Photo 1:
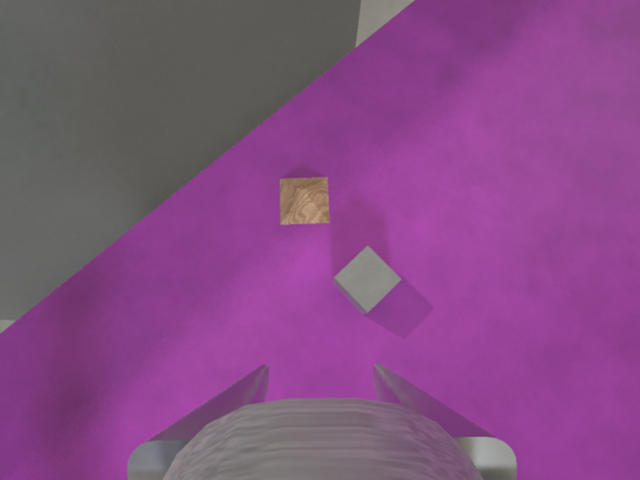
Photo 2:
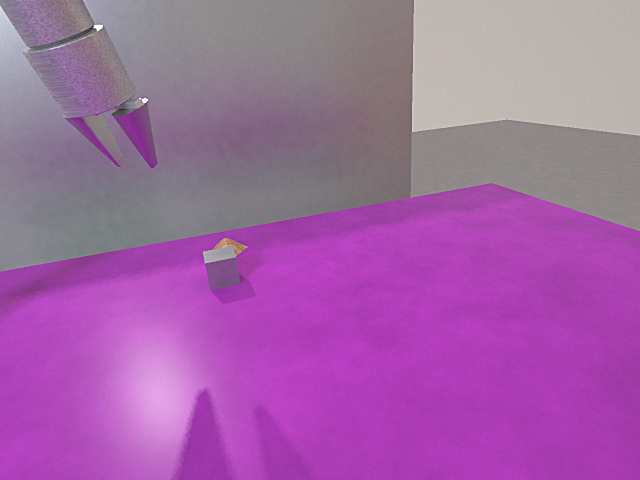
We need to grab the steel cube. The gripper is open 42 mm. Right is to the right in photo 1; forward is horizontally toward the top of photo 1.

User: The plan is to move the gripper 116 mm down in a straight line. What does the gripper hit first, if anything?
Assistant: Nothing
